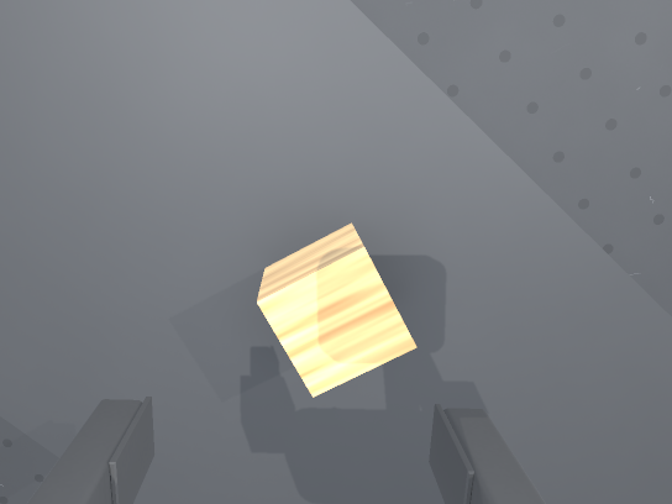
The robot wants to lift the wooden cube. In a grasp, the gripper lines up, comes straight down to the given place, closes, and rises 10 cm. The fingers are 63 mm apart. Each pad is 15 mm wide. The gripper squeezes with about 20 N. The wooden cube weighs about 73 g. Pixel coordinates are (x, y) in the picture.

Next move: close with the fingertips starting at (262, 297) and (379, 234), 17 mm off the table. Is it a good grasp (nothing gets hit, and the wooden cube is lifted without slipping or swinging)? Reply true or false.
true
